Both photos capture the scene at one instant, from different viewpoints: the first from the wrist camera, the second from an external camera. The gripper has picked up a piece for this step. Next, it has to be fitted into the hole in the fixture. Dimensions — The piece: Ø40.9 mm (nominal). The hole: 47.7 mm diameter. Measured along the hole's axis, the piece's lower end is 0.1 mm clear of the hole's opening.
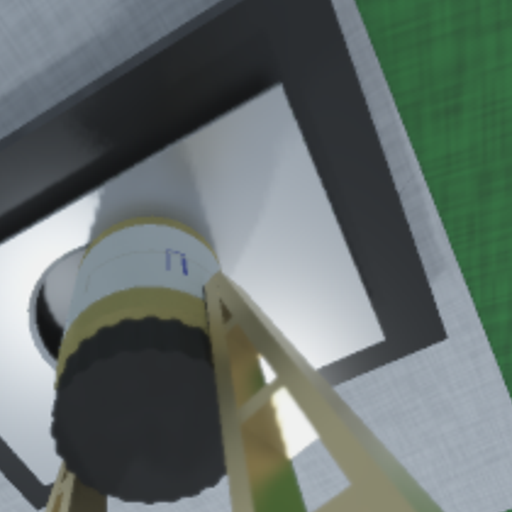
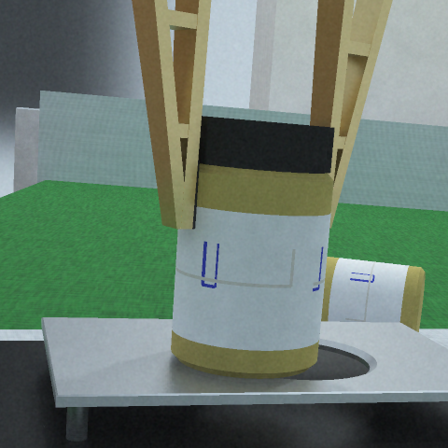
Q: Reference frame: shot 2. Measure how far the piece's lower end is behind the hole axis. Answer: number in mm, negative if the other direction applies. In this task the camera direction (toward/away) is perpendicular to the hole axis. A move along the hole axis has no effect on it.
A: -10.4
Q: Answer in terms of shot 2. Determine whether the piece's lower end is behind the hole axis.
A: No
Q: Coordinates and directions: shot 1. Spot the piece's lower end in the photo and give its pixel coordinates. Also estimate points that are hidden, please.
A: [149, 283]
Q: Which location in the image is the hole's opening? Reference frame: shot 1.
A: [115, 323]
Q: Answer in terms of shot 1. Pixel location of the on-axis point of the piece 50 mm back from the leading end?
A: [150, 385]
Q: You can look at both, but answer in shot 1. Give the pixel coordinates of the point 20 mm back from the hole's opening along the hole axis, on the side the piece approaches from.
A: [111, 360]
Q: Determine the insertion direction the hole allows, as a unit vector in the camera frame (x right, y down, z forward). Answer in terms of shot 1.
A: [0.00, -0.55, 0.83]
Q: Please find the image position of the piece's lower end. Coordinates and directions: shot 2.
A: [243, 359]
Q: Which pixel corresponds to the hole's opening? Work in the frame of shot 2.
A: [289, 354]
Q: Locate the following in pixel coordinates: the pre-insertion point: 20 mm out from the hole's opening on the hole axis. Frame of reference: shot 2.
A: [294, 287]
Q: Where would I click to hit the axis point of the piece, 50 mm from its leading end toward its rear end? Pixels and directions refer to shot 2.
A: [257, 181]
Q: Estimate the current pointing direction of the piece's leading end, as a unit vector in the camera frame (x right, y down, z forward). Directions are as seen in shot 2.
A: [-0.09, 0.98, 0.18]
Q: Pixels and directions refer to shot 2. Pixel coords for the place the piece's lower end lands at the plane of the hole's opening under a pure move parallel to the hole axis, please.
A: [243, 360]
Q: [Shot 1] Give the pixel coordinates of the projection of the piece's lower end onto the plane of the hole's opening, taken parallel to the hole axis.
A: [149, 283]
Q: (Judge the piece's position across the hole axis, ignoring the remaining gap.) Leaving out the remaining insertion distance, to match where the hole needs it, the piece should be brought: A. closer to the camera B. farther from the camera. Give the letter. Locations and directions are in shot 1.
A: B
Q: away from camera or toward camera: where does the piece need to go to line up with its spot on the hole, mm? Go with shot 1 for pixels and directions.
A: away from camera, 13.4 mm
